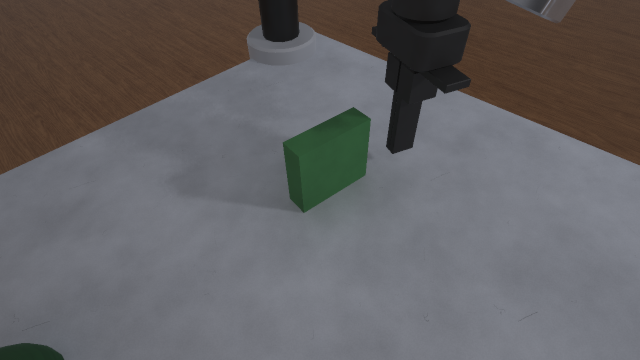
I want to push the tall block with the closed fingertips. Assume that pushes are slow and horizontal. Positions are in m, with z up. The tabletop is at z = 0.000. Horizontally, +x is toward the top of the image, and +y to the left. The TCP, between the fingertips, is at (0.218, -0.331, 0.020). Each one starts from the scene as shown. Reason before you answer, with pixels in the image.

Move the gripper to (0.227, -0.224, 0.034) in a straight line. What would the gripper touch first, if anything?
Path of the gripper's tip: (399, 147) to (274, 130)
Height above the table: 0.020 m to 0.034 m
After 0.028 m, a finger hits the tall block at (361, 112).
Answer: The tall block

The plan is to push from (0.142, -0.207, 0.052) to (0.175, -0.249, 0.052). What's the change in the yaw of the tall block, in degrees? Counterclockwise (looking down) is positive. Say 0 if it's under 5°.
Center of mass: (328, 160)
Path: (234, 190) to (299, 155)
Looking along the push, its line passes 0.001 m right of the center of mass.
That leaves almost no lever to turn it.
Answer: 0

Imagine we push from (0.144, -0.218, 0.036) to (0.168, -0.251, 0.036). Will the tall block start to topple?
Center of mass: (328, 160)
Path: (254, 203) to (303, 177)
The push is 0.036 m up, and the edge of the base is 0.034 m past the center of mass.
Tipping takes table friction over about 0.9, and most tables have less.
Answer: No
